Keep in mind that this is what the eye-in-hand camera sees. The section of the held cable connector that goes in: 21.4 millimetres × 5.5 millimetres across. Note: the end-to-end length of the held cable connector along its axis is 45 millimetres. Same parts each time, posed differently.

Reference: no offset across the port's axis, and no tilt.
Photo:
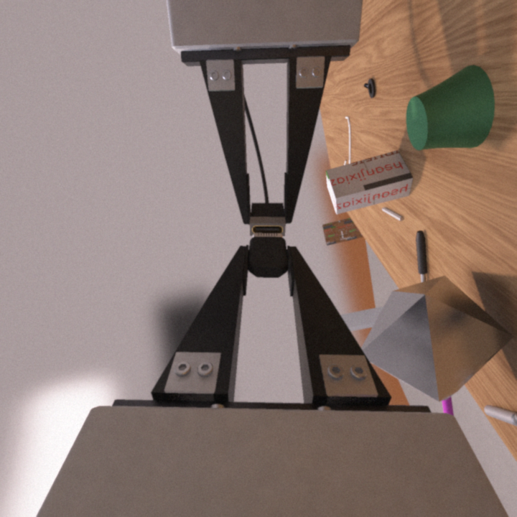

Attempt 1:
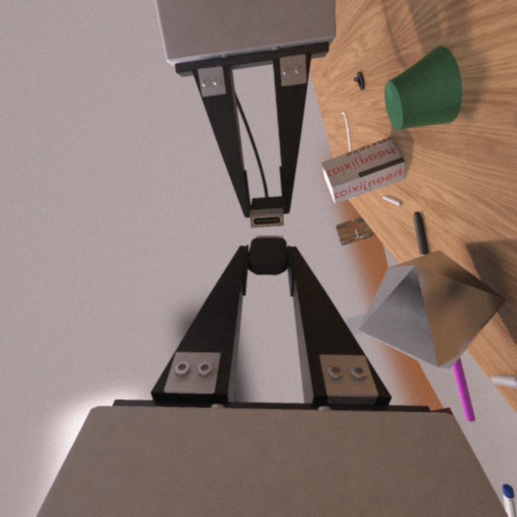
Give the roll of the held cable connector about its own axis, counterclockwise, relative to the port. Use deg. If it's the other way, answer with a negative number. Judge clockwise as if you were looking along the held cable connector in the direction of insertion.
-3
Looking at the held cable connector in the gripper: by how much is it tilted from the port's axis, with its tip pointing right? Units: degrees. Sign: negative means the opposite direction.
1
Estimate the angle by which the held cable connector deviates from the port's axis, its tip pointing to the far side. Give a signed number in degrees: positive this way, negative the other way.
4
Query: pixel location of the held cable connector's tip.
[269, 238]
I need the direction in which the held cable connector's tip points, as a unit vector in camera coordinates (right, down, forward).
[0.05, -0.46, 0.89]

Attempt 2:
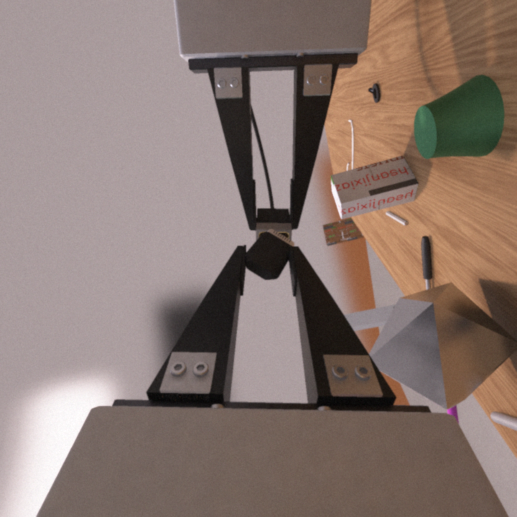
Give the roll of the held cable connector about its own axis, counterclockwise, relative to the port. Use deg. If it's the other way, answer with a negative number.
-24
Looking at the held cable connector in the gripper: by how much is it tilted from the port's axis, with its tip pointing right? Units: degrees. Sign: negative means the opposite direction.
20
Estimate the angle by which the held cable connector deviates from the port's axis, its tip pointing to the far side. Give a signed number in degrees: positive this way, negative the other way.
3
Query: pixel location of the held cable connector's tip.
[281, 238]
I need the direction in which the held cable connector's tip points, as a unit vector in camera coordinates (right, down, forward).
[0.36, -0.48, 0.80]

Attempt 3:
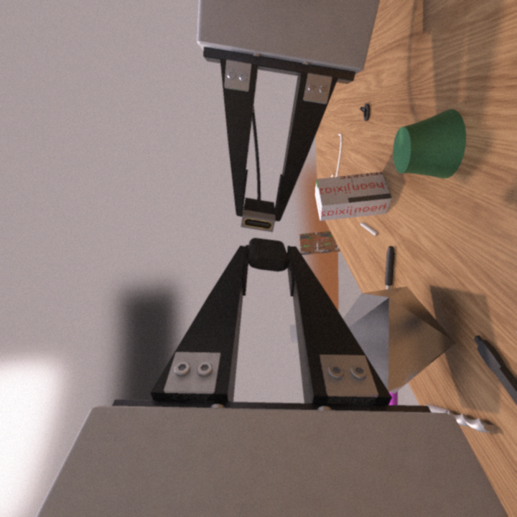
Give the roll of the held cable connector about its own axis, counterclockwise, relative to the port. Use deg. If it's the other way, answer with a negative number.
2
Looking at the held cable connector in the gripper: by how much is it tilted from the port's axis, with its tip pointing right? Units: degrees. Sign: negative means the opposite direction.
-2
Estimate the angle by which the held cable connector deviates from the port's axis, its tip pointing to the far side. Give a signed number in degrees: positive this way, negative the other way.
12
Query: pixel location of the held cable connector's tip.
[265, 242]
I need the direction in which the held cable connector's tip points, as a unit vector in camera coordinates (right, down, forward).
[-0.02, -0.34, 0.94]

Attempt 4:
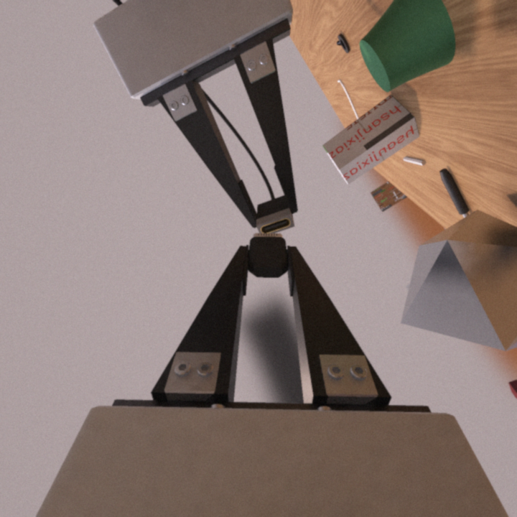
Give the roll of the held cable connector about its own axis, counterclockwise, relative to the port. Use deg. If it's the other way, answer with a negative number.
-22
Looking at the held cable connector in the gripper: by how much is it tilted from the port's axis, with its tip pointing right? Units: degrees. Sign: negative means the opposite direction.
0
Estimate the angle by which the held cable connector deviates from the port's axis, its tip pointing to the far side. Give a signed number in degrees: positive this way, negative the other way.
1
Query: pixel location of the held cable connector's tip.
[267, 236]
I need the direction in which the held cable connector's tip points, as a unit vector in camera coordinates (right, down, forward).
[0.02, -0.54, 0.84]
